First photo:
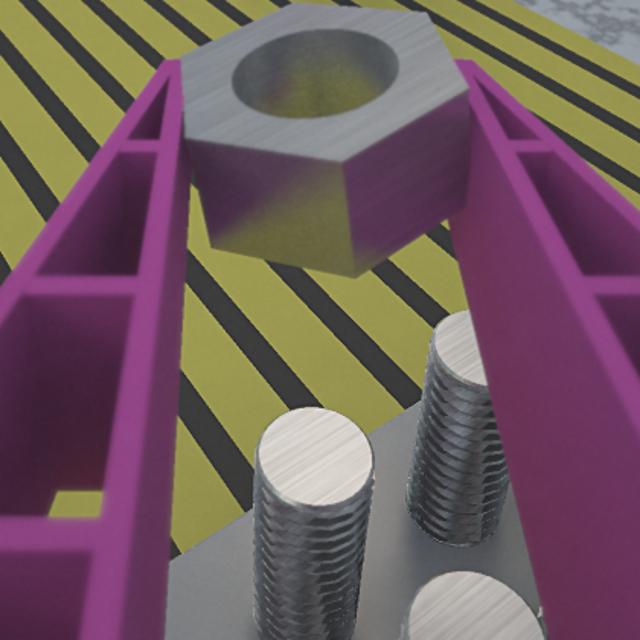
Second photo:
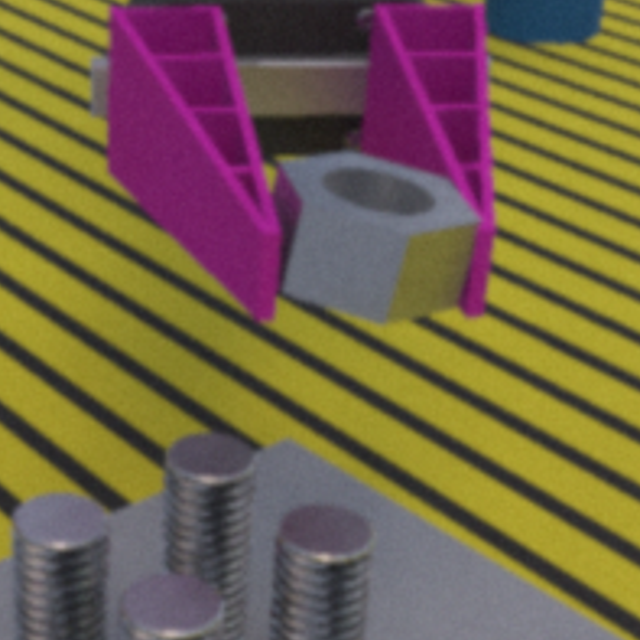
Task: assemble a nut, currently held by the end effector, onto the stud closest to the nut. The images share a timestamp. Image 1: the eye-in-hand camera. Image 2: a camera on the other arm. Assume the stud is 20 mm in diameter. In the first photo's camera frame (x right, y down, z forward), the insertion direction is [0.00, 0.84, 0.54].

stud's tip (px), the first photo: [315, 453]
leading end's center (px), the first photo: [328, 181]
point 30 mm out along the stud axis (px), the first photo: [324, 321]
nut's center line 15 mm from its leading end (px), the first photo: [316, 84]
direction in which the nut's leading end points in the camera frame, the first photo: [0.15, 0.83, 0.53]
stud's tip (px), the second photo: [326, 529]
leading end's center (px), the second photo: [355, 278]
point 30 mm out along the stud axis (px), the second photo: [339, 396]
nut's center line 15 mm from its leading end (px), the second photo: [375, 201]
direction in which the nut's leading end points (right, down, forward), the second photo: [-0.15, 0.86, 0.49]
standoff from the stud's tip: 54.7 mm
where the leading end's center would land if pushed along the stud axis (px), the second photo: [330, 531]
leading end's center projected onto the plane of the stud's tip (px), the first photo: [310, 449]

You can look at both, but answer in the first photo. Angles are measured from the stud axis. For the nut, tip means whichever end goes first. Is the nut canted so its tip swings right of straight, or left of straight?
Right

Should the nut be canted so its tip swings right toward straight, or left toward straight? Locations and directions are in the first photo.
Left

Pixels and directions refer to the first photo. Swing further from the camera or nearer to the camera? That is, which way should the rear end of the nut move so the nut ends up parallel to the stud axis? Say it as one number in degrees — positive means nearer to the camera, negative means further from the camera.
-1

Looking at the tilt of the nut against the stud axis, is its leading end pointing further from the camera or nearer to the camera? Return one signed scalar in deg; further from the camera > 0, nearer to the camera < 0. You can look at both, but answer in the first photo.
1

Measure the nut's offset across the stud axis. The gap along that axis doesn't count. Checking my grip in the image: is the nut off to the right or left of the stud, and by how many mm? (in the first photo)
Left, 0.8 mm

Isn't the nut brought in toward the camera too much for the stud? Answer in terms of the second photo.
Yes
